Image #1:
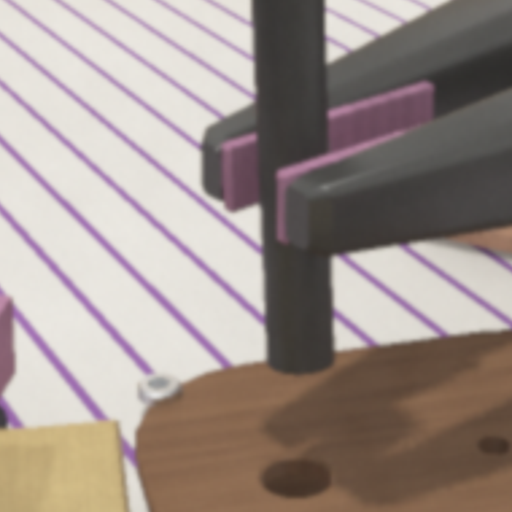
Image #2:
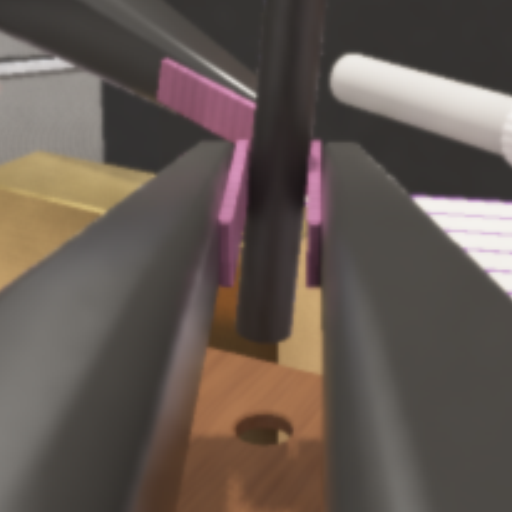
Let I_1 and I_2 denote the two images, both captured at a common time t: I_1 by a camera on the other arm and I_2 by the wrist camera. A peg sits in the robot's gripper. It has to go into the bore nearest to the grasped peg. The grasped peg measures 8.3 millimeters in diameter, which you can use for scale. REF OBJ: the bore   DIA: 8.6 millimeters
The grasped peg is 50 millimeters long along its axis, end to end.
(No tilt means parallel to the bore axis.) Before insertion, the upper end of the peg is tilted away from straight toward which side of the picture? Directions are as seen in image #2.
Right
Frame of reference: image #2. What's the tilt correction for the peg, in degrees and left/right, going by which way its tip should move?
5.3° right
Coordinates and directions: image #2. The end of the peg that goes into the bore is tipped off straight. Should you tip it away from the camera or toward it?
toward
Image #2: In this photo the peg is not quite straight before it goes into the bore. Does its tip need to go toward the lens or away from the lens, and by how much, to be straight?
Toward the lens, 2.5°
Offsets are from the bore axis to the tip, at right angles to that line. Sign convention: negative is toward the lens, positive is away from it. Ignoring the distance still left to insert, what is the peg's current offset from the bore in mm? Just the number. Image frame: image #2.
-0.8
